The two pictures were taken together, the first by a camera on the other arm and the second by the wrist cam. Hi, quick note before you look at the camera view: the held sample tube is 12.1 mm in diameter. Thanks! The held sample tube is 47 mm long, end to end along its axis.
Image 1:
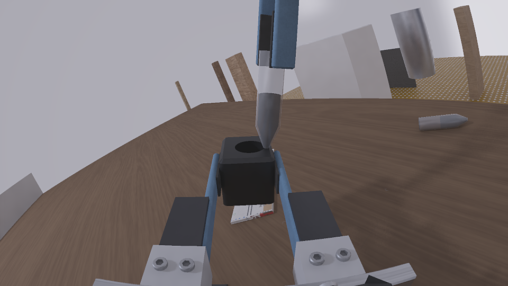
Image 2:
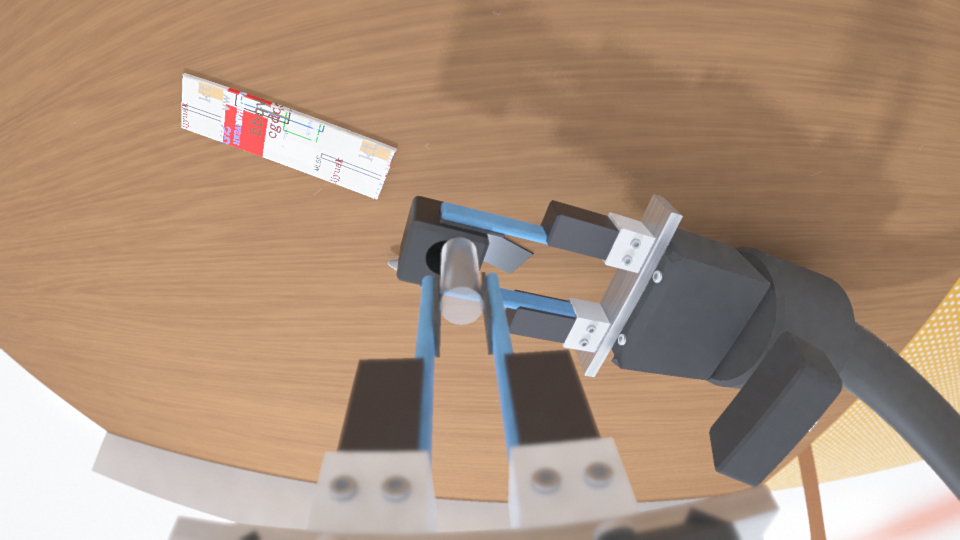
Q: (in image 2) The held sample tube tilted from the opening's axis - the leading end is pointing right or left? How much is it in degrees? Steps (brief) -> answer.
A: Leading end at (458, 241)
30 mm back along its center line: (460, 278)
If it were straight, that would be at (462, 286)
The difference has a component of 2.0 px left
At about 3.23 px/mm, that's 2.0 / 3.23 = 0.6 mm
Its tail end leans asin(0.6 / 30) = 1° that way, so its leading end points right
Answer: 1 deg right

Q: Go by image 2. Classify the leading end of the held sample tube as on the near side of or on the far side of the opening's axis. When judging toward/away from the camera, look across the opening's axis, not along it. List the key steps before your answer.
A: Image 2: leading end at (458, 241), opening at (445, 258)
Image 1: leading end at (266, 147), opening at (249, 146)
Let g be the gap along the axis, d the offset away from image 2's camera, and s the offset to the right in image 2
s ≈ 5.2 mm
In image 2 it looks -6.0 mm out along the axis: 0.49 g + 0.87 d - 0.03 s = -6.0
In image 1 it looks -0.8 mm out along the axis: 0.91 g - 0.14 d - 0.38 s = -0.8
Solving: g = 0.2 mm, d = -6.9 mm
Answer: Near side

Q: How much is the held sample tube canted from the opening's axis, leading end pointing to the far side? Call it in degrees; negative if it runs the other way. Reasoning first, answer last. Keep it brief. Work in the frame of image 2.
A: If it were straight, the held sample tube would be seen about 28° from end-on
It's seen about 22° from end-on
Its tail end leans 28 - 22 = 6° to the near side, so its leading end points to the far side
Answer: 6
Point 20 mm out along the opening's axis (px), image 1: (248, 108)
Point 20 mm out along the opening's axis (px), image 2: (446, 287)
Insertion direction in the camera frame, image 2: [-0.08, -0.51, 0.85]
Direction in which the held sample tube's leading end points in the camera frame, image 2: [-0.06, -0.43, 0.90]
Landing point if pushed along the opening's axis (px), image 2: (458, 241)
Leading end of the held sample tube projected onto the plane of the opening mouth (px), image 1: (266, 148)

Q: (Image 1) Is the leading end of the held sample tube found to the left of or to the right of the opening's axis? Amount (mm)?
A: 8.3 mm right

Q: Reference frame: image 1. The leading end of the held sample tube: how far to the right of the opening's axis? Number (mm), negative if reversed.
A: 8.3
